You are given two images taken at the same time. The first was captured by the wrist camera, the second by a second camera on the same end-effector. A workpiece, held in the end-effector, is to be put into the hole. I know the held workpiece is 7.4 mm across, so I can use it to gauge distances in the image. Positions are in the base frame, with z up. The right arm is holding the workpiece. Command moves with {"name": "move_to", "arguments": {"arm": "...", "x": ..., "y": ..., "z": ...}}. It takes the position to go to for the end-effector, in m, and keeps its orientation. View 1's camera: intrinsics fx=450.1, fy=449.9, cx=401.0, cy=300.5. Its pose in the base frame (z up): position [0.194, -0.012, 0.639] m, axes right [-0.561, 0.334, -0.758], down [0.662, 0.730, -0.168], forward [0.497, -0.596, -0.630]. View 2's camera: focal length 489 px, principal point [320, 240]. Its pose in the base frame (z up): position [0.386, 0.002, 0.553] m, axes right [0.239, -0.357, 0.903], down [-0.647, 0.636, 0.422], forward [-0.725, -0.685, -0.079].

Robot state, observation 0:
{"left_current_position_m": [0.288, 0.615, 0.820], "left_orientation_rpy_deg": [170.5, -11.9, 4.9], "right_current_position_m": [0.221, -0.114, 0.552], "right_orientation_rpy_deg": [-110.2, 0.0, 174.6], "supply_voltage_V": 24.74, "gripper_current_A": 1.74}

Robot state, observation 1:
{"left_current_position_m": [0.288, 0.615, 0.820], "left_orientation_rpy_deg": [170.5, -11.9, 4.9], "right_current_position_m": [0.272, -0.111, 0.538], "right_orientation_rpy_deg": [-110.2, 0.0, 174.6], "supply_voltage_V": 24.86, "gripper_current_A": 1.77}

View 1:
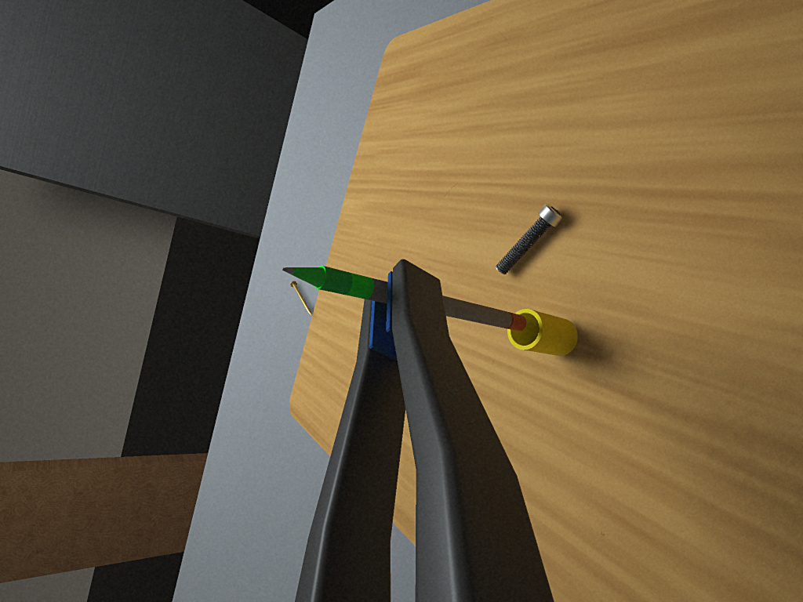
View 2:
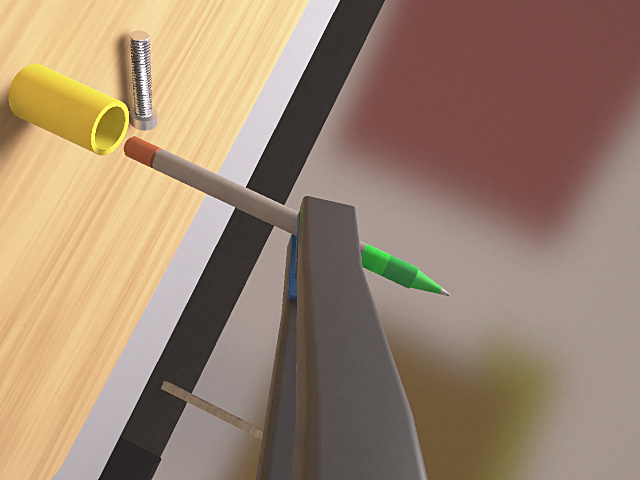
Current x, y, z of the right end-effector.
[0.272, -0.111, 0.538]
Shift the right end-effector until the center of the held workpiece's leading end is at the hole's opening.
{"name": "move_to", "arguments": {"arm": "right", "x": 0.275, "y": -0.111, "z": 0.531}}
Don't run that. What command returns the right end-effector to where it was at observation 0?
{"name": "move_to", "arguments": {"arm": "right", "x": 0.221, "y": -0.114, "z": 0.552}}
